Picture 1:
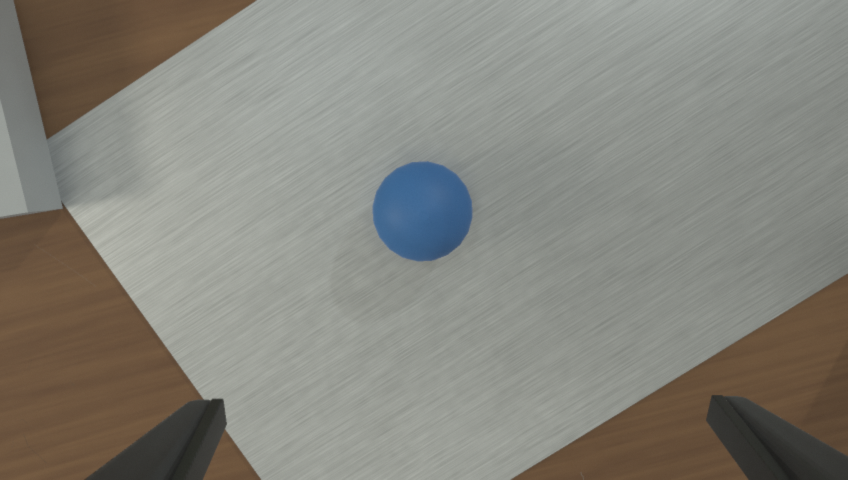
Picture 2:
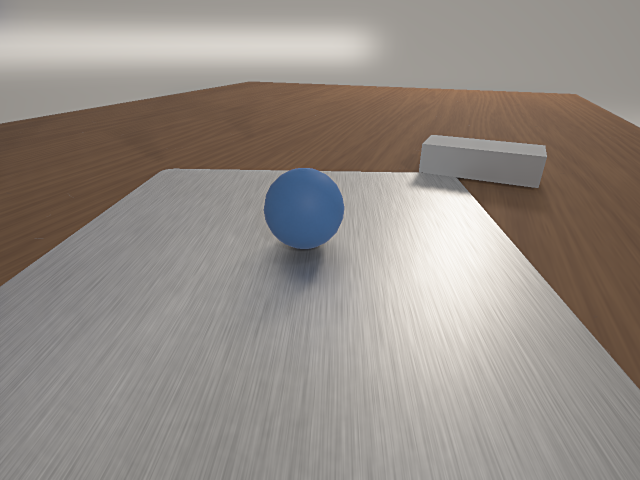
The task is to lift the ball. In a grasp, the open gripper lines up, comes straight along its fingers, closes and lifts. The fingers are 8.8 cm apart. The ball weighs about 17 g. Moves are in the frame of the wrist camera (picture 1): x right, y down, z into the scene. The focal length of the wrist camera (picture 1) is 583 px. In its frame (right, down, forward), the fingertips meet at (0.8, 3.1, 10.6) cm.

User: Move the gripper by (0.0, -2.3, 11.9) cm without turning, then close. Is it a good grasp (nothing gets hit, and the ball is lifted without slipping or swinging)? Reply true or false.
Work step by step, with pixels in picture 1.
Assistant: Open fingertips: (332, 260) and (559, 260)
Their height above the table: 1.6 cm
Way in: clear.
The fingers overlap it by 0.7 cm from their tips.
They only catch its edge, so the first finger pushes it aside.
Answer: false

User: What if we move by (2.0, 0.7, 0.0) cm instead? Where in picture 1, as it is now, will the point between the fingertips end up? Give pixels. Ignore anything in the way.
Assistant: (580, 445)

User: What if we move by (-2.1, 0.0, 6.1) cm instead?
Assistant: (381, 347)
